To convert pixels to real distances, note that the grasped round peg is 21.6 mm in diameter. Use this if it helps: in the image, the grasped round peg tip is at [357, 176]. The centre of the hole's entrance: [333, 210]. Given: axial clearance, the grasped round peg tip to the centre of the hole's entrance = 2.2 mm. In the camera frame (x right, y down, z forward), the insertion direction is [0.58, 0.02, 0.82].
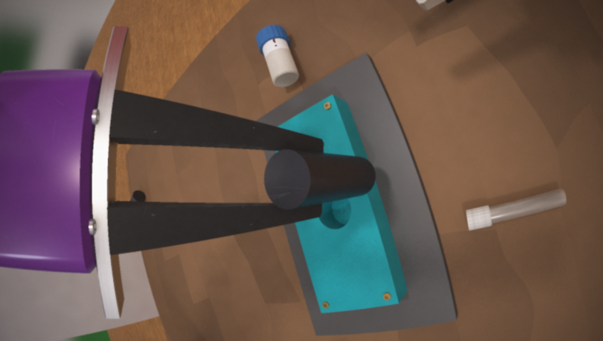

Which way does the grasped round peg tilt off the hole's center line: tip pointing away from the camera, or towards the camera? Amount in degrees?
1.4° towards
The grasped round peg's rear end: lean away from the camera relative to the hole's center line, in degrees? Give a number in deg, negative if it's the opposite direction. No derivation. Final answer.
+1.4
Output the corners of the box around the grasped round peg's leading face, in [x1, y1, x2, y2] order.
[339, 156, 375, 196]
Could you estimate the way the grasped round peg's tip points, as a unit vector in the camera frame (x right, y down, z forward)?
[0.59, -0.02, 0.80]
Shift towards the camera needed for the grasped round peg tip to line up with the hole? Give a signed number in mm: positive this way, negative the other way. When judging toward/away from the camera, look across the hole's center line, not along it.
-17.5
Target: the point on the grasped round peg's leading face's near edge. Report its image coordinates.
[375, 174]
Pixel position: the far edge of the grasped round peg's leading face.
[339, 178]
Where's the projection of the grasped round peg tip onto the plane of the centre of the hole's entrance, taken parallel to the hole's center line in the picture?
[358, 176]
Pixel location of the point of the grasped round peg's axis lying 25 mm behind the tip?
[334, 177]
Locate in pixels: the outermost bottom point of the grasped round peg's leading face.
[359, 196]
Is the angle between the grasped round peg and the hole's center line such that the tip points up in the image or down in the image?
Up
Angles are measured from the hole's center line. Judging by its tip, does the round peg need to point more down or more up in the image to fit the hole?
down
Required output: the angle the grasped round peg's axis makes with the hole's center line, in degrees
2.5
